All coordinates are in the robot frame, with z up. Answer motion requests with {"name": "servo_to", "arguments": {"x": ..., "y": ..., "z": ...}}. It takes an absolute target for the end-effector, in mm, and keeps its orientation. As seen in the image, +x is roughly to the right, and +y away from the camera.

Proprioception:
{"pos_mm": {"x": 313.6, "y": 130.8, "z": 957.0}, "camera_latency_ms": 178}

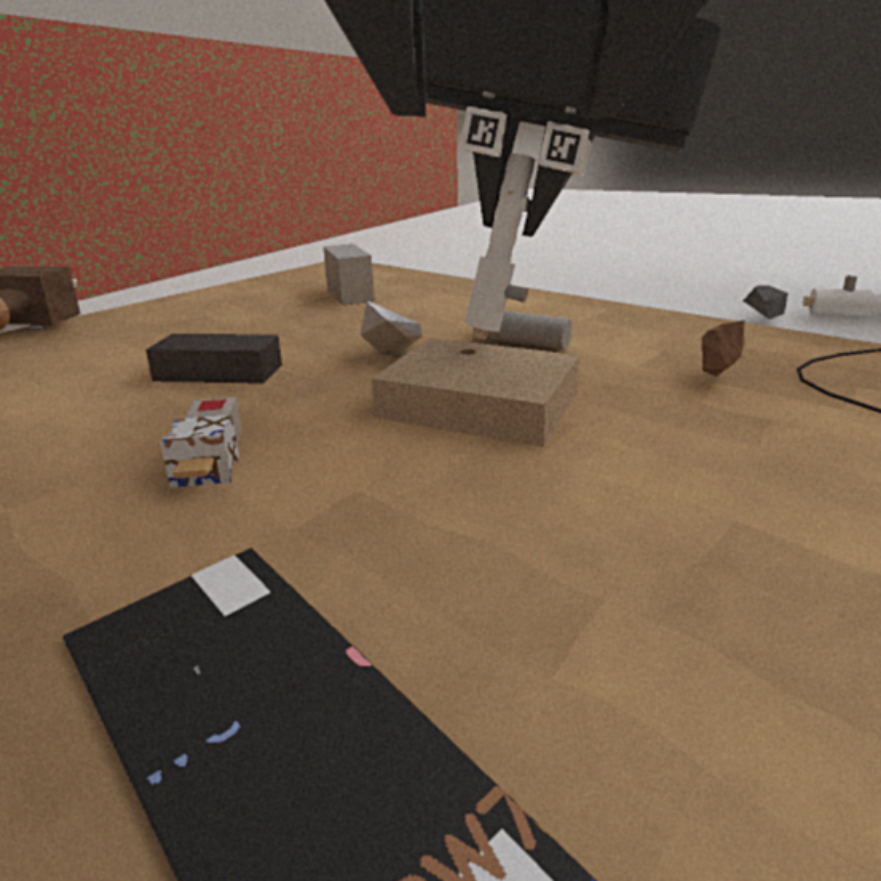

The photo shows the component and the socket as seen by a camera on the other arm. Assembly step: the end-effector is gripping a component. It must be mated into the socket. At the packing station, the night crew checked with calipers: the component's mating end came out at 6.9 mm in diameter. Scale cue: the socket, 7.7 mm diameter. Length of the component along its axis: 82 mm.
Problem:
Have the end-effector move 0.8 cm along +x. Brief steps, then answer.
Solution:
Now at {"x": 313.6, "y": 130.8, "z": 957.0}
Move by {"x": 8.0, "y": 0.0, "z": 0.0}
x: 313.6 + 8.0 = 321.6
y: 130.8 + 0.0 = 130.8
z: 957.0 + 0.0 = 957.0
So: {"name": "servo_to", "arguments": {"x": 321.6, "y": 130.8, "z": 957.0}}
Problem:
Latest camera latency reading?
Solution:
178 ms
